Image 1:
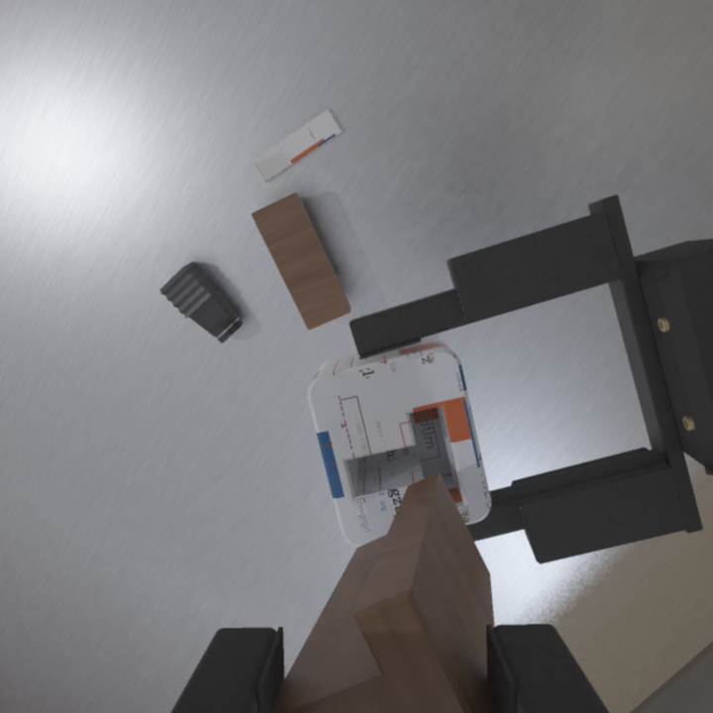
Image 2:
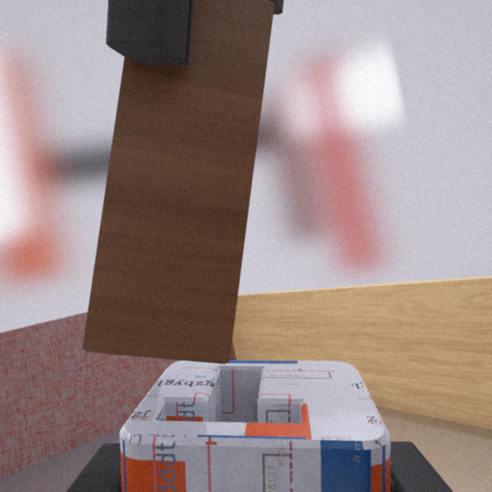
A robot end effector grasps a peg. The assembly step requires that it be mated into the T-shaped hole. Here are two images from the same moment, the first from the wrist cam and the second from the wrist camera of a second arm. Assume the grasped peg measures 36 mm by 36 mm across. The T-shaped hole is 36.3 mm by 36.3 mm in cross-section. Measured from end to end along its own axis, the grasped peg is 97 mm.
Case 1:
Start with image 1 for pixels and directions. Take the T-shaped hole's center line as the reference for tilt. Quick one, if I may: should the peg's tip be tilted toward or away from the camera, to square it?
Toward
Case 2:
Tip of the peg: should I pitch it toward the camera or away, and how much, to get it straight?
Toward, 7°
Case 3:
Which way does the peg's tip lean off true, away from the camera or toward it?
Away
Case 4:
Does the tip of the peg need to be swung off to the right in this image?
No.
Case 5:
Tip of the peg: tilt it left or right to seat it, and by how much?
Left by 8°
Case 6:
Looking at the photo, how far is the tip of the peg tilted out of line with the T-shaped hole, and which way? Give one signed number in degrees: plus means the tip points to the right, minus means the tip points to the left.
8°
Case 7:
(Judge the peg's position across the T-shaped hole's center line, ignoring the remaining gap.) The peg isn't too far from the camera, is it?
Yes, it is.
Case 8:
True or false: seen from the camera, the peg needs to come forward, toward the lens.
True
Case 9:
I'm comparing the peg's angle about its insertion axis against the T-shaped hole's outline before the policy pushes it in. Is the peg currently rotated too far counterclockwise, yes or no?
Yes.
